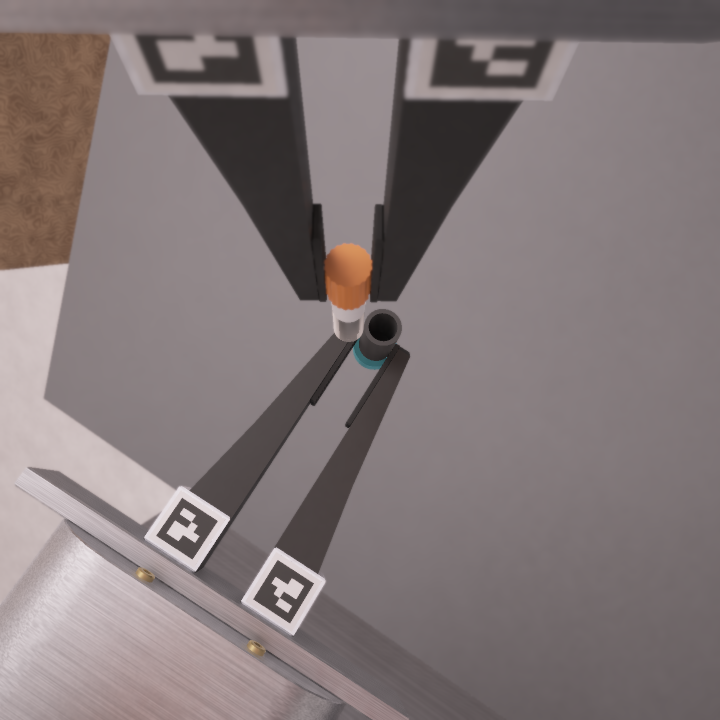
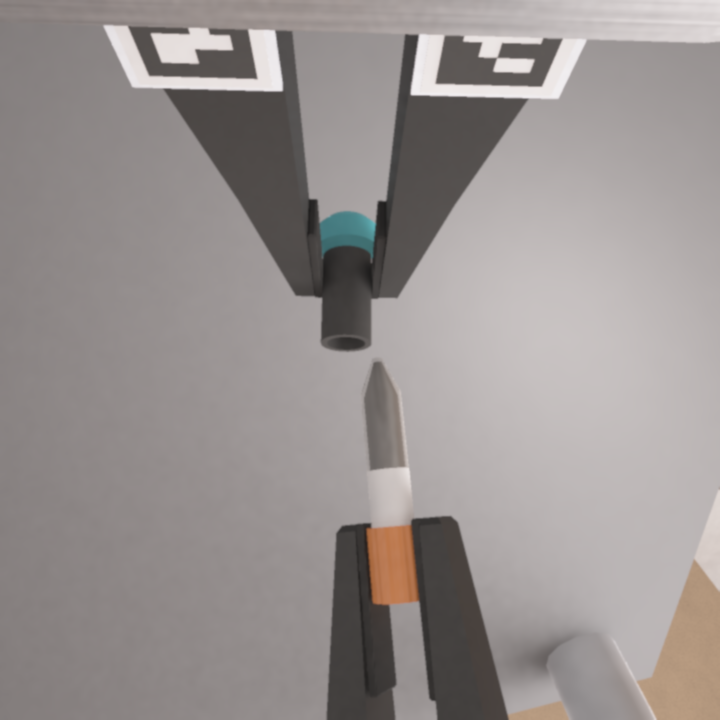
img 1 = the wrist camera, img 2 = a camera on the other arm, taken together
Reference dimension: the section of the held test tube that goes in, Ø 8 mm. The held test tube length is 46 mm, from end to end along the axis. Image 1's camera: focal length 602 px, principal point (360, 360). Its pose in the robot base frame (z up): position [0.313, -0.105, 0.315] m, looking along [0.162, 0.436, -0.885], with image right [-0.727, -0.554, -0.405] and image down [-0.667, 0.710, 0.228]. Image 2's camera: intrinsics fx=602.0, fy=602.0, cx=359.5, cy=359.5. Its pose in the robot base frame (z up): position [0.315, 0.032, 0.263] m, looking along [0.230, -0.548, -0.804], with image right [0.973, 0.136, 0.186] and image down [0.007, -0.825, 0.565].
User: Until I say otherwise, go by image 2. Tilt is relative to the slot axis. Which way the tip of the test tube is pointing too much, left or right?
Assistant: It points too much to the left.
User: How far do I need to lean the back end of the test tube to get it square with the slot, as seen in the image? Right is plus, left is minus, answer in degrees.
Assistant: -5°
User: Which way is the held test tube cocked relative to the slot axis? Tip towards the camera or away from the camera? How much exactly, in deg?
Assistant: Towards, 2°
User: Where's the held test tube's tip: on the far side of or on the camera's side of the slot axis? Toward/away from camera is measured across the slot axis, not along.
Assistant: Camera's side
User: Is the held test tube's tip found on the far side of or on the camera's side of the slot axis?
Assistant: Camera's side
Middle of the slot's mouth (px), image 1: (383, 327)
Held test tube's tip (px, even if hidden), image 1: (348, 336)
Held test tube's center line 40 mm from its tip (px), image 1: (348, 276)
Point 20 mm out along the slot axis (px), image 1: (391, 306)
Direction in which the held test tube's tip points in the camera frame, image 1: [-0.02, 0.29, 0.96]
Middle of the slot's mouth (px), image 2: (346, 343)
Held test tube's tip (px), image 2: (377, 358)
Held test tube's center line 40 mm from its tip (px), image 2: (397, 566)
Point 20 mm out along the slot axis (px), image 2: (344, 433)
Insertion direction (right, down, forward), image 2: [0.01, -0.95, 0.31]
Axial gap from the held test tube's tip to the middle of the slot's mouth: 7 mm
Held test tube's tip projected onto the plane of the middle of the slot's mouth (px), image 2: (377, 328)
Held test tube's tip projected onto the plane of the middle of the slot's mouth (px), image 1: (347, 342)
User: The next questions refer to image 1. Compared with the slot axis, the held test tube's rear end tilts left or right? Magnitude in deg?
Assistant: Left, 5°
